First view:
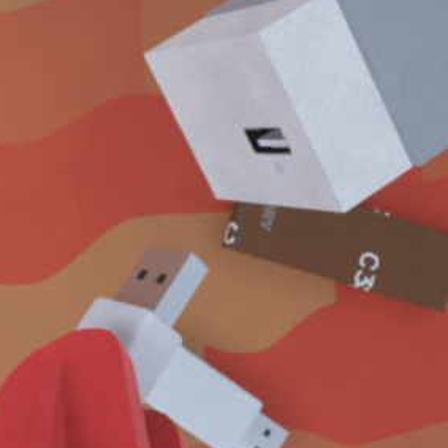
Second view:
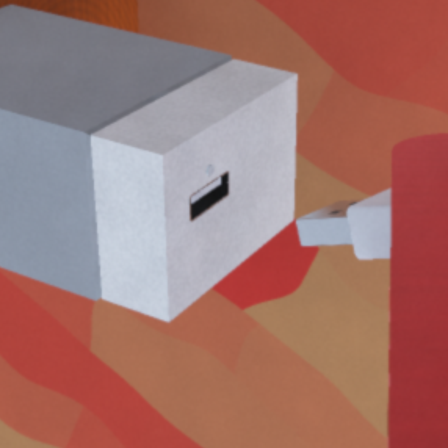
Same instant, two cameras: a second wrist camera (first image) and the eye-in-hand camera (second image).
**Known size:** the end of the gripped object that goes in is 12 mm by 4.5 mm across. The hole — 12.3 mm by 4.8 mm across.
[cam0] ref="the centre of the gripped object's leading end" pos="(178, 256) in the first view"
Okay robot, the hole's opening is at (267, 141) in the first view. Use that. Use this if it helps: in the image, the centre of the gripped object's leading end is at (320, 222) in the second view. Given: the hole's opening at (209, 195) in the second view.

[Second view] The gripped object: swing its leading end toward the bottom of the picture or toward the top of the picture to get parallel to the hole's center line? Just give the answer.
Up

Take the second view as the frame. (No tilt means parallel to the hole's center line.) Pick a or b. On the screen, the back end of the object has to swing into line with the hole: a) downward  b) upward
a

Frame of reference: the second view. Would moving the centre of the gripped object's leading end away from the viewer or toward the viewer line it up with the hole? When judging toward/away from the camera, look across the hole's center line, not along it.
Away

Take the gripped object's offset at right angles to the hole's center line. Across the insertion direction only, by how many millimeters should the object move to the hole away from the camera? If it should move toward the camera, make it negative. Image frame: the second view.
+10 mm

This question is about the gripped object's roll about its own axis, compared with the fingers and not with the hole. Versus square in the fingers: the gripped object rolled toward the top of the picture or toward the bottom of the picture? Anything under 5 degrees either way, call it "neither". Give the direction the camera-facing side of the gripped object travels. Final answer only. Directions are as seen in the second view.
neither

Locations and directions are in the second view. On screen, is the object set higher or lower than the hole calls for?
higher

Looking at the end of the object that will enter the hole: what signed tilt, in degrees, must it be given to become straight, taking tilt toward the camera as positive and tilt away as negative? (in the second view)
17°

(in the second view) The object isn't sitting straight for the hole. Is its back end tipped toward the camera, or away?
Toward

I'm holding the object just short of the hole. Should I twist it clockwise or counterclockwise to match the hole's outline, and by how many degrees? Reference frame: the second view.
Counterclockwise, 8 degrees.

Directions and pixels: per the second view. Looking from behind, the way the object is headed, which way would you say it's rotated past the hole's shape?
Clockwise.
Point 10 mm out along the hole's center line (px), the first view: (221, 170)
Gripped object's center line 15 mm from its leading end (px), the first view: (129, 332)
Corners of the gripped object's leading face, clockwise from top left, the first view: (148, 244), (192, 251), (210, 268), (165, 260)
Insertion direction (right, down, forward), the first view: [0.83, -0.52, 0.22]
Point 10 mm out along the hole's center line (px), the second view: (256, 209)
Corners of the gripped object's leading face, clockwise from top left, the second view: (294, 219), (339, 200), (344, 226), (300, 246)
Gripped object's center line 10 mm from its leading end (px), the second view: (369, 220)
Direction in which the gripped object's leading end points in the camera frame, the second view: [-0.79, 0.05, 0.61]
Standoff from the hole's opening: 27 mm
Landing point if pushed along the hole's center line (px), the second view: (183, 183)
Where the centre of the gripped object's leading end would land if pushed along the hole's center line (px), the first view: (306, 172)

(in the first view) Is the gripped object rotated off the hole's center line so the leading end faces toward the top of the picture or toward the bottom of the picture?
Up

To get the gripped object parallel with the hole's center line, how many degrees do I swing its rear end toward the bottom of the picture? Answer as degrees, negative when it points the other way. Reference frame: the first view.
-23
